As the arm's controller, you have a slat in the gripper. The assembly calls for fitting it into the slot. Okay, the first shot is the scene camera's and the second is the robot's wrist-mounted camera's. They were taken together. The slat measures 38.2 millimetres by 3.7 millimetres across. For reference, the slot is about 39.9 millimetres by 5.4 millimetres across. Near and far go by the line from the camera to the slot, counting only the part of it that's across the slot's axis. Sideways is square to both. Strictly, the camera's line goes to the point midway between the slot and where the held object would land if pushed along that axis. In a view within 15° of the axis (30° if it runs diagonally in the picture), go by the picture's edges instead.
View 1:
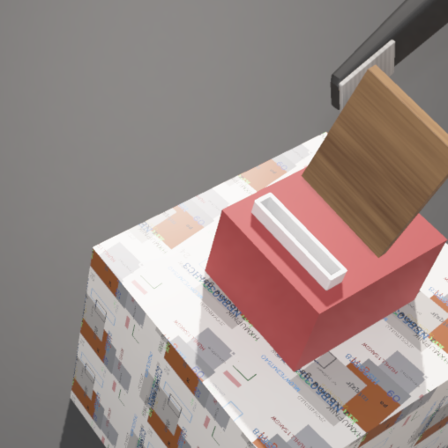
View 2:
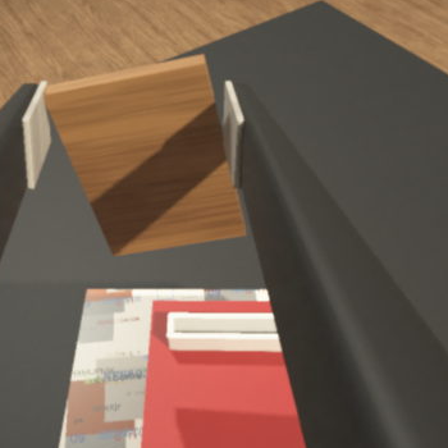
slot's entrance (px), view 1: (299, 234)
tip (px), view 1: (342, 214)
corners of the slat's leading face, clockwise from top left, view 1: (300, 176), (308, 171), (385, 253), (378, 258)
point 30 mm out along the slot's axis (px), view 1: (318, 183)
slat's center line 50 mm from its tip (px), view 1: (403, 129)
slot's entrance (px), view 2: (237, 325)
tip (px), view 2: (178, 241)
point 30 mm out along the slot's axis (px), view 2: (236, 263)
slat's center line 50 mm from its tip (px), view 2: (133, 107)
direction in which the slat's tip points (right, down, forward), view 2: [0.24, 0.77, 0.59]
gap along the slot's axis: 33 mm
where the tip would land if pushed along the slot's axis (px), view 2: (185, 310)
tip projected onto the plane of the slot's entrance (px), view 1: (318, 270)
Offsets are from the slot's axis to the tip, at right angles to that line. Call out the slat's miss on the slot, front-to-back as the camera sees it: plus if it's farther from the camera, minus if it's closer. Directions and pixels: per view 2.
+6 mm
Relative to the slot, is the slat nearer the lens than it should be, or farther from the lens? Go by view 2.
Farther
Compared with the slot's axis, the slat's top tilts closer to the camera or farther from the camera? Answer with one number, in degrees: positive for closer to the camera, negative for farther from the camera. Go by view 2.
+1
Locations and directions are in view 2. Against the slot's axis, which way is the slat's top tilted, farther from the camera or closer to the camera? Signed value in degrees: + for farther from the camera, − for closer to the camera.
-1
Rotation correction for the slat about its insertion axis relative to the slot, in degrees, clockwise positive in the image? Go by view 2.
+4
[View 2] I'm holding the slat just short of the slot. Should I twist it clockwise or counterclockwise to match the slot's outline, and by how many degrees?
Clockwise, 4 degrees.
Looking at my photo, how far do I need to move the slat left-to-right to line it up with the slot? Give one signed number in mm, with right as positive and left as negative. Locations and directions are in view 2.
+16 mm
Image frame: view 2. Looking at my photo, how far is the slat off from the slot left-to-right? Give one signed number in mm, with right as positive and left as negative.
-16 mm
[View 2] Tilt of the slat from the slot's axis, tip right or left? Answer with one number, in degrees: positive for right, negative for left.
+9
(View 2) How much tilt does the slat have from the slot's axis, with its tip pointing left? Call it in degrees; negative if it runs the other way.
-9
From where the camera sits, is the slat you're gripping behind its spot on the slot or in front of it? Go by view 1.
In front
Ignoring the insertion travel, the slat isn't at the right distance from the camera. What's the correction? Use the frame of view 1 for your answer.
Move it farther from the camera.
